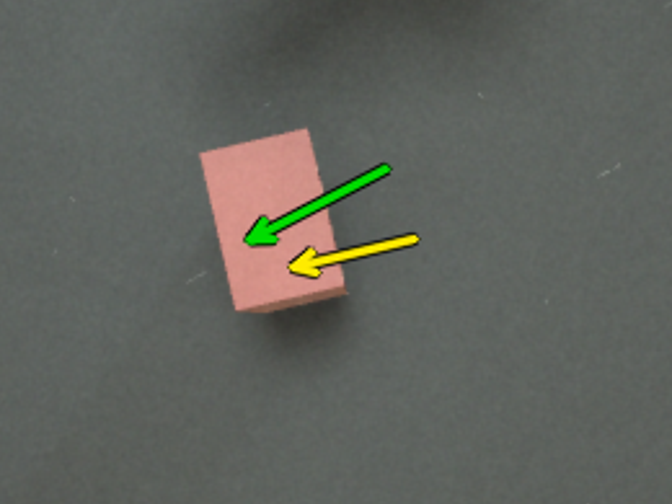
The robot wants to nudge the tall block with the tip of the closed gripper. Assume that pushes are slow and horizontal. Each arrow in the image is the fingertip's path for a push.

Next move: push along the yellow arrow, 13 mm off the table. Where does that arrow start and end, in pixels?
From (414, 238) to (293, 267)

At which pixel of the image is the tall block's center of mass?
(283, 232)

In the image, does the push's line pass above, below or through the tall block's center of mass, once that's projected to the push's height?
Below it

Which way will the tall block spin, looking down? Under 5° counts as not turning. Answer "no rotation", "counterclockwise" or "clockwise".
clockwise
